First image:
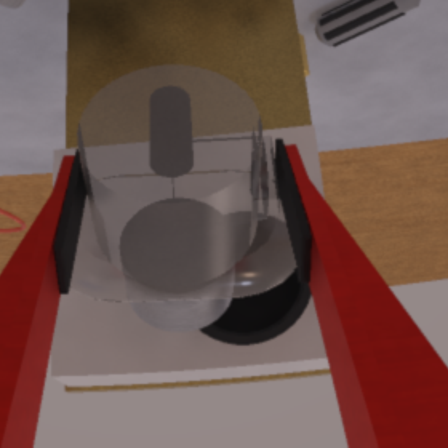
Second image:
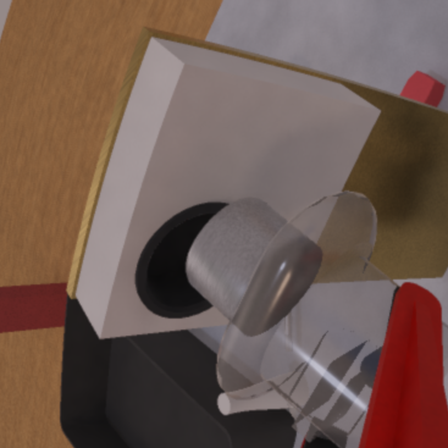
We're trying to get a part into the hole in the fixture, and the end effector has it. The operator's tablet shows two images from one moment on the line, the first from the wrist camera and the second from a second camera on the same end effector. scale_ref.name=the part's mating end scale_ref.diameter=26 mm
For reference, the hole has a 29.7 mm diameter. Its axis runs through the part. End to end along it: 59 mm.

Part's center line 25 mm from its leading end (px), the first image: [176, 230]
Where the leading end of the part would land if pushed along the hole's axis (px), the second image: [200, 212]
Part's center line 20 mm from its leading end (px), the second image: [284, 292]

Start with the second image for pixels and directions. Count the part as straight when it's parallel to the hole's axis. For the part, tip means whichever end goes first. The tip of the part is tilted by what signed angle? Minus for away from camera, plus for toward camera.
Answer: +16°
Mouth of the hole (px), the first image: [244, 276]
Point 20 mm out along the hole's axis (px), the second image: [236, 309]

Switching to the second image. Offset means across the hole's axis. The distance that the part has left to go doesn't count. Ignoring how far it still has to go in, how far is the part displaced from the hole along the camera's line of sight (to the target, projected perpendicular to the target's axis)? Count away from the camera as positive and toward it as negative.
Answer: -13.6 mm

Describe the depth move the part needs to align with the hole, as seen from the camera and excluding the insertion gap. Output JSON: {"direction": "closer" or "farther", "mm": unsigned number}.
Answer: {"direction": "farther", "mm": 13.6}

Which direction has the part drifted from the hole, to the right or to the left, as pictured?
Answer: It has drifted to the right.

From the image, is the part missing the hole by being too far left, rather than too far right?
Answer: No
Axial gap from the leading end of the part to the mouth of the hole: 13.1 mm
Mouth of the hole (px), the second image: [198, 264]

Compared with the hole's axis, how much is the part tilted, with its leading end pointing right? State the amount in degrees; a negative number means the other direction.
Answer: -6

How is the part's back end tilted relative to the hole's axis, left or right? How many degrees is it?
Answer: Right, 6 deg
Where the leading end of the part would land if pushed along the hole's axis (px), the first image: [185, 300]
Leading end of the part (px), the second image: [225, 240]
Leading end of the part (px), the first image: [180, 287]

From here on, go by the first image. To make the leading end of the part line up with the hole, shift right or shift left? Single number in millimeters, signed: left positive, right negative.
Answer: -15.2
